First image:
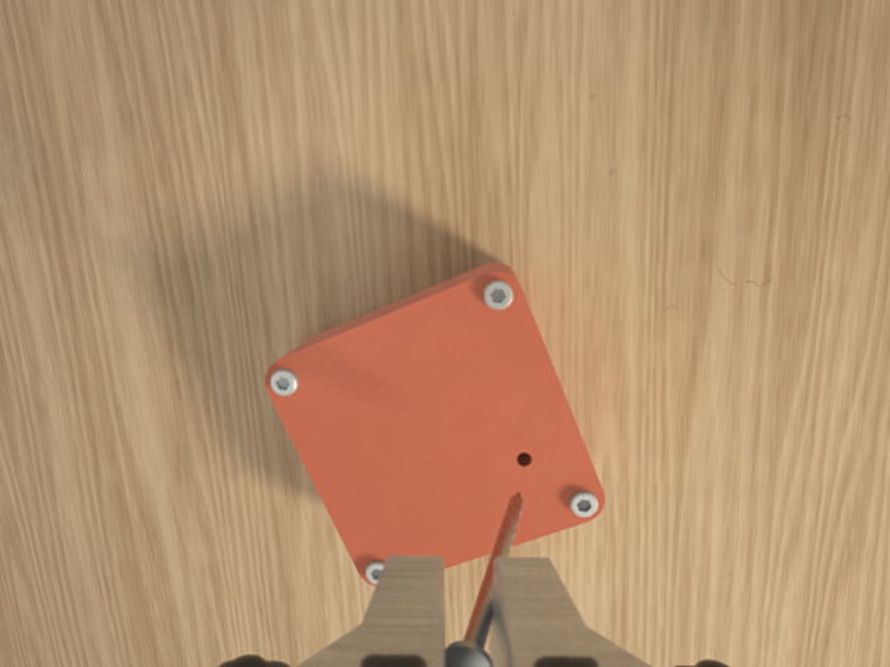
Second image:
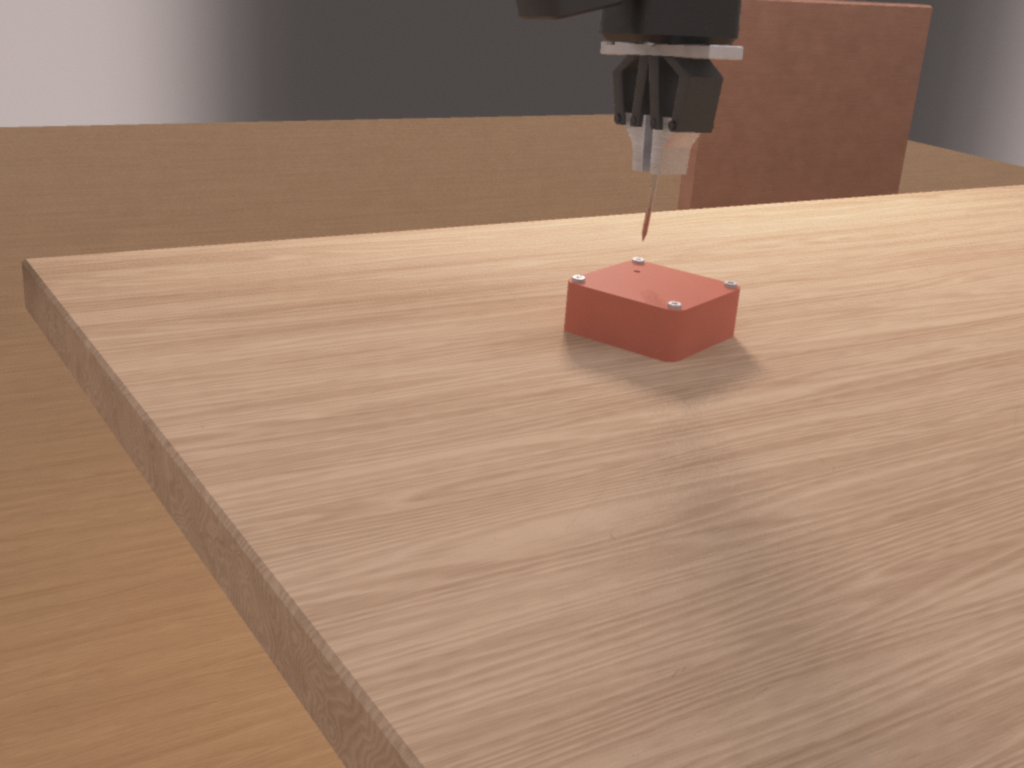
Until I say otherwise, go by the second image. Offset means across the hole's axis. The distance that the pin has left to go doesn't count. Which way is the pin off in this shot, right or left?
It's off to the right.
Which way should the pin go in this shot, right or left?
It should go left.
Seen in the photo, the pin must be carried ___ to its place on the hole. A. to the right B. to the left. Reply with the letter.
B
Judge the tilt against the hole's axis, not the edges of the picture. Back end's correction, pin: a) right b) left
b
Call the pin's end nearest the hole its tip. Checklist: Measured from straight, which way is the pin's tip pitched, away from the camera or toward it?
The tip is pitched 9.3° away from the camera.
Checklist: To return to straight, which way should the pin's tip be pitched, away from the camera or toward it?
The tip should be pitched 9.3° toward the camera.
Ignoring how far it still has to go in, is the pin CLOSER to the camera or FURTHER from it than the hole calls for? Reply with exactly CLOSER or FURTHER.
CLOSER
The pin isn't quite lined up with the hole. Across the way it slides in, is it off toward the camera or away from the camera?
toward
